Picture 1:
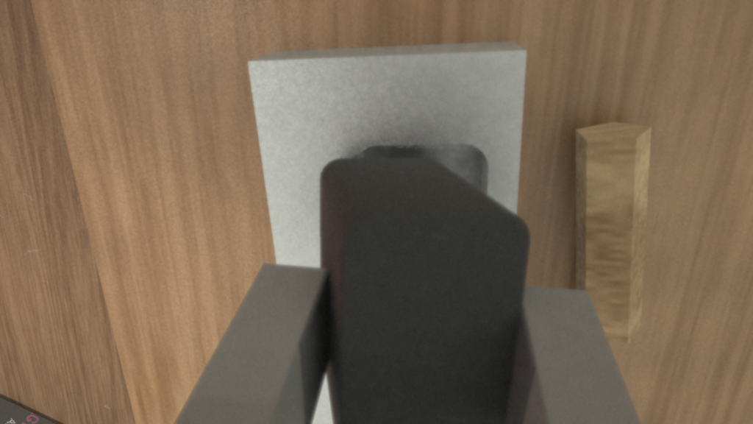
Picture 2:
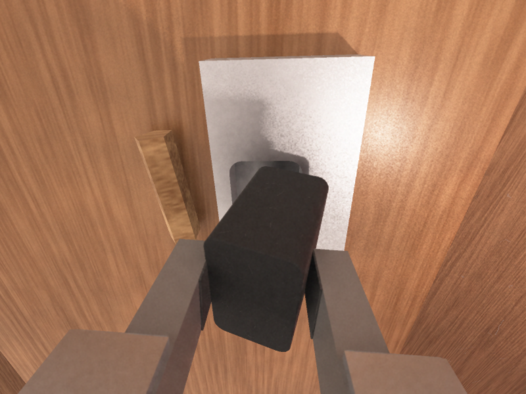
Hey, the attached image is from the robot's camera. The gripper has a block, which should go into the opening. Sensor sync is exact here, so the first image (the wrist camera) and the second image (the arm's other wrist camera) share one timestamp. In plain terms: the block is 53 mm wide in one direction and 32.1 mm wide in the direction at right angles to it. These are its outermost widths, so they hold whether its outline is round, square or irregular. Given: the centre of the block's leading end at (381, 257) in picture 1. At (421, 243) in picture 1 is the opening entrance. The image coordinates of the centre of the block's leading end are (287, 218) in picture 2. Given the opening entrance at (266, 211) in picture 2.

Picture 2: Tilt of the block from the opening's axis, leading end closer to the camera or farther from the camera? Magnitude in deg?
5° closer
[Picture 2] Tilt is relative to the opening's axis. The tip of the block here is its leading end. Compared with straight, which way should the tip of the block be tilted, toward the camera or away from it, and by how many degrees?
Away from the camera, 5°
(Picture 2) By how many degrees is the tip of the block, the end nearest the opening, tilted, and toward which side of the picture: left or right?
17° to the right
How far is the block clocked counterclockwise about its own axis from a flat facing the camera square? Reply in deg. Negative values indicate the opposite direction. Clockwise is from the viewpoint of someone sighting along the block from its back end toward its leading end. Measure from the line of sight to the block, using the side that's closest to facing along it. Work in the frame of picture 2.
+13
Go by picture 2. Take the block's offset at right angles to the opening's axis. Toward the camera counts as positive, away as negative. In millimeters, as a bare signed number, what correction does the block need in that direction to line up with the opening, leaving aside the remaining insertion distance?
-0.8
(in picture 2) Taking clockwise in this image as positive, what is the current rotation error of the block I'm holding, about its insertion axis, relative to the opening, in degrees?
+5°
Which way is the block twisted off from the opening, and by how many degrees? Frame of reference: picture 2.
Clockwise, 5°
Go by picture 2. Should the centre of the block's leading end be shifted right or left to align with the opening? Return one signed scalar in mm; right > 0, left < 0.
-10.3
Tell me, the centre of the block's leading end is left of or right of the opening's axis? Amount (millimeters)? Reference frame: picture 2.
10.3 mm right
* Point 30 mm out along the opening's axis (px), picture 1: (417, 304)
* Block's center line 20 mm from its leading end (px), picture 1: (397, 290)
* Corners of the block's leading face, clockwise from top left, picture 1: (321, 159), (445, 158), (432, 340), (322, 349)
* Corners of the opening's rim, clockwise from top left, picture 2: (228, 161), (302, 160), (298, 253), (236, 253)
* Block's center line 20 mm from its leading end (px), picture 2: (274, 247)
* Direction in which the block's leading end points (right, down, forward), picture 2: [0.33, -0.55, 0.77]
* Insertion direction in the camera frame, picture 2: [0.05, -0.49, 0.87]
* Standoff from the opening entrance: 7.0 mm
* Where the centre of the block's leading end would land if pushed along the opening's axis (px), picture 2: (286, 210)
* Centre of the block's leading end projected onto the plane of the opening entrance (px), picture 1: (384, 245)
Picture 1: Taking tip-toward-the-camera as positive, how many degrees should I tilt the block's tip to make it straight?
8 degrees
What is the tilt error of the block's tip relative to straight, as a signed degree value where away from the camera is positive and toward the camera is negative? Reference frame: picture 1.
+8°
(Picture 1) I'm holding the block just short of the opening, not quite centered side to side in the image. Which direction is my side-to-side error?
Leftward.
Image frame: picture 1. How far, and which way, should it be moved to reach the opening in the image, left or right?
10.1 mm right
